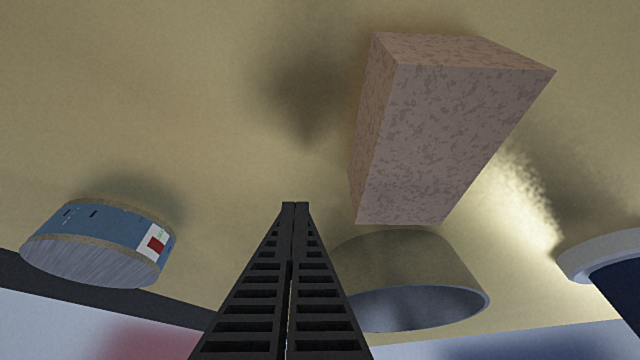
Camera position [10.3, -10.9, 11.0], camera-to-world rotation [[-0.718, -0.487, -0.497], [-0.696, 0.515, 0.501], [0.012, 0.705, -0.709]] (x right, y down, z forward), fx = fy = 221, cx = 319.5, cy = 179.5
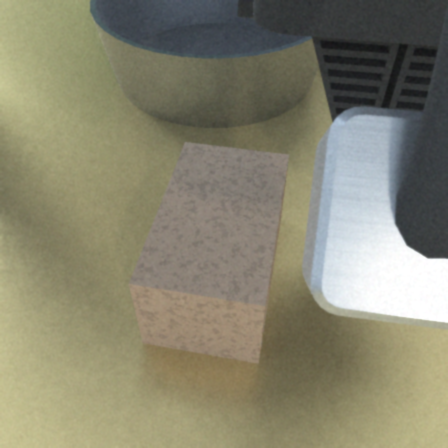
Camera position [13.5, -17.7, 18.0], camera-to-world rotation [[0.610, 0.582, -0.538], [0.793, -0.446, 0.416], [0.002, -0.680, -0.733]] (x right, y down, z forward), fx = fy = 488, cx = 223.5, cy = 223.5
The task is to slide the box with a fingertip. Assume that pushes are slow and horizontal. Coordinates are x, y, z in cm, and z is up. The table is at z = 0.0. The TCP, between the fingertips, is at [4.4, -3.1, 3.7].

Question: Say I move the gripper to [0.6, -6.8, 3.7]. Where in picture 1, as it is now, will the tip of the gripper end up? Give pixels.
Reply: [394, 211]

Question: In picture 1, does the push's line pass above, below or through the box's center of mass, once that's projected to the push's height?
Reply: Below it

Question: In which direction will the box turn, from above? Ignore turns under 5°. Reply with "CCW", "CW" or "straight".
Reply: CCW
